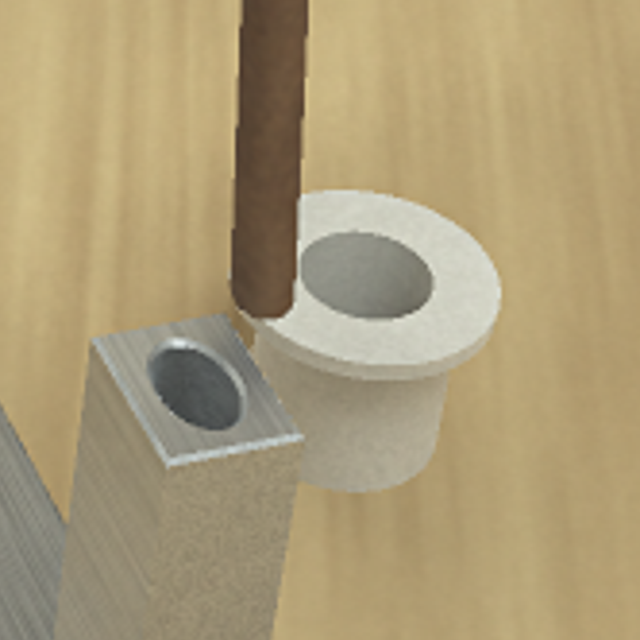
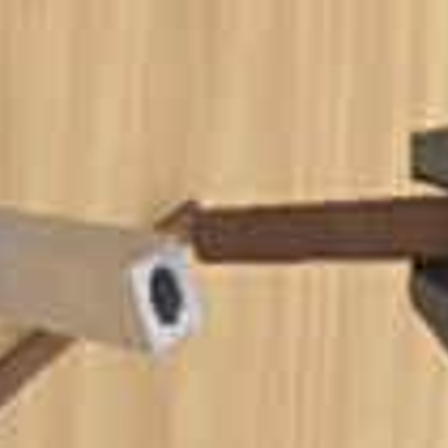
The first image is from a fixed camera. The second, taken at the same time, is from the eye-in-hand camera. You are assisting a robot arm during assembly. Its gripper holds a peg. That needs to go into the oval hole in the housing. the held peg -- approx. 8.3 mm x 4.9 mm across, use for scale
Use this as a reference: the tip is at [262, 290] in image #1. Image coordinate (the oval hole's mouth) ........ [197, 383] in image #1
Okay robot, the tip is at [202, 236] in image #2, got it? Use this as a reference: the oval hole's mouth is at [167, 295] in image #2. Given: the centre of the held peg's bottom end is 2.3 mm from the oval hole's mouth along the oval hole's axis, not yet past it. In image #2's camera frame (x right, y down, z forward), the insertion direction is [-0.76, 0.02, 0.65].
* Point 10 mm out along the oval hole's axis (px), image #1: [212, 280]
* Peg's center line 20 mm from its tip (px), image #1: [272, 59]
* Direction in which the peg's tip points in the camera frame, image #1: [0.03, 0.89, 0.45]
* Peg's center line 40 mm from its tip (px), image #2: [411, 228]
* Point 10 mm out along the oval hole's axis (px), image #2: [216, 305]
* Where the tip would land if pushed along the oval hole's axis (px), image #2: [191, 234]
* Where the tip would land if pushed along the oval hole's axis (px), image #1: [258, 313]
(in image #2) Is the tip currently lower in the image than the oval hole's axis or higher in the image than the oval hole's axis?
Higher
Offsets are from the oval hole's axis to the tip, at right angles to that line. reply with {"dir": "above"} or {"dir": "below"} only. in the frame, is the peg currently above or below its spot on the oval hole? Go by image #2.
{"dir": "above"}
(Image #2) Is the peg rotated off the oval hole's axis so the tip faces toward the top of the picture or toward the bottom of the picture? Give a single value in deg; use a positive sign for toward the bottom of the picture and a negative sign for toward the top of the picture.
6
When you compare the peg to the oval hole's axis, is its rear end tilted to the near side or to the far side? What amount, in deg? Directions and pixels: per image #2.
Near side, 6°
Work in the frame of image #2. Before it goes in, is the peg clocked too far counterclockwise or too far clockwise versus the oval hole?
clockwise
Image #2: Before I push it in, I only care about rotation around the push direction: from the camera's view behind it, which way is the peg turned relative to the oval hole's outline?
Clockwise
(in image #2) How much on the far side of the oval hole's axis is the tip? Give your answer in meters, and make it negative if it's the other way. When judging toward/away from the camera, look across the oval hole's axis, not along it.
0.0029
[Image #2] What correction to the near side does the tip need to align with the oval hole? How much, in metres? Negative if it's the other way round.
0.0029
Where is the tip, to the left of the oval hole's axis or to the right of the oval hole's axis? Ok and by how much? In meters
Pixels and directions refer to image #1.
Right, 0.0038 m
